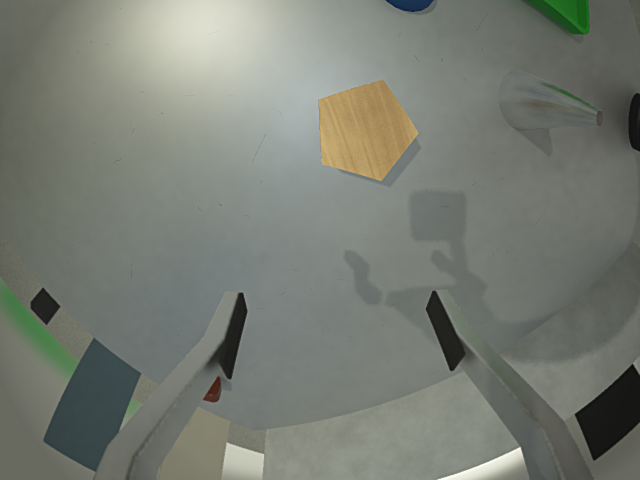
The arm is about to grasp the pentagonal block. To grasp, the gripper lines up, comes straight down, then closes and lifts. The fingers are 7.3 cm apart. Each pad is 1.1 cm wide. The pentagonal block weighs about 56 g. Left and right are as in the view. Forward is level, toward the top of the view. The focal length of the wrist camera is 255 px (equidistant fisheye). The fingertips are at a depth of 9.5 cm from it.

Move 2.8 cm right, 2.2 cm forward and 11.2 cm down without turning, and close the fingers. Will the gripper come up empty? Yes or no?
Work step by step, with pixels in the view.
Open fingertips: [317, 165] and [413, 170]
Their height above the table: 1.0 cm
Way in: clear.
The fingers overlap it by 2.3 cm from their tips.
They meet a corner or a slope.
That's too steep for friction to hold.
Answer: Yes

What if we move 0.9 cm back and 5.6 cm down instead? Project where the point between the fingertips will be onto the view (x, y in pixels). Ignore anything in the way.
[331, 243]

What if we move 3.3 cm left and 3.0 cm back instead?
[265, 347]
